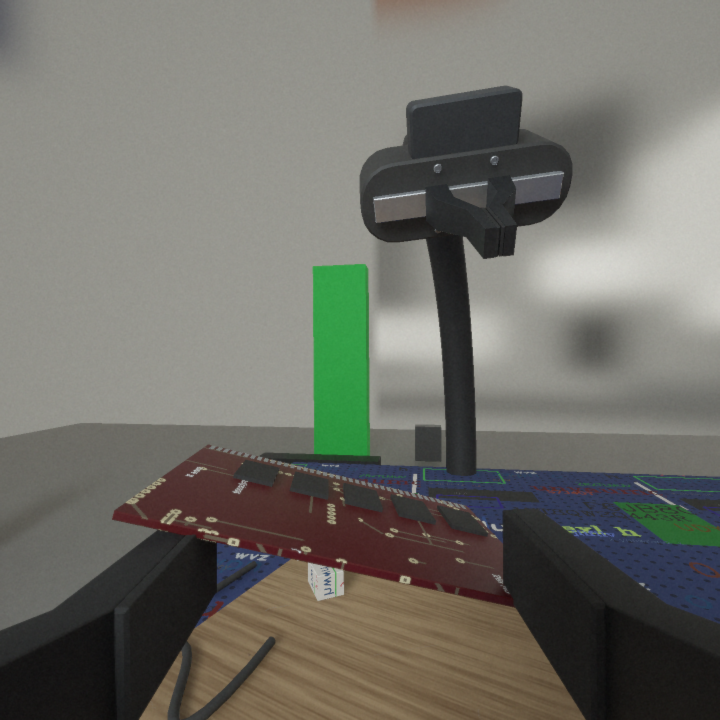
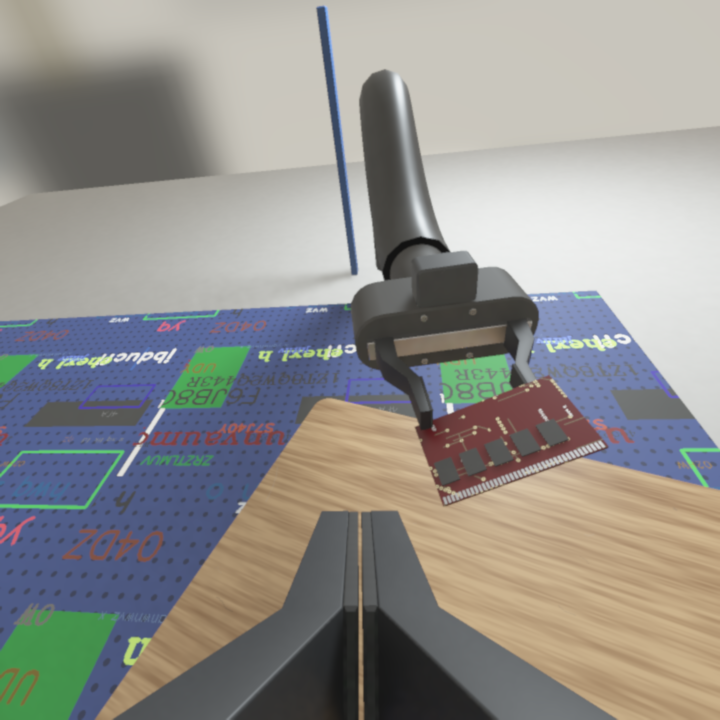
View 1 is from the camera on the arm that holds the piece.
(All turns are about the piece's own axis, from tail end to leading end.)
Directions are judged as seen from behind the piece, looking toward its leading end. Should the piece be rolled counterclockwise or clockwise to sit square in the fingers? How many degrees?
counterclockwise, 15°

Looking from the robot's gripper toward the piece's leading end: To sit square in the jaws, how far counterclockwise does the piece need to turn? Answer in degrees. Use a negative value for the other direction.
15

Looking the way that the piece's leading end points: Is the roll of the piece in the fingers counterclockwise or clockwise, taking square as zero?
clockwise

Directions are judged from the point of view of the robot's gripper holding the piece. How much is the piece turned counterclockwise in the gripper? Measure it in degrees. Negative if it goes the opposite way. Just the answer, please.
-15
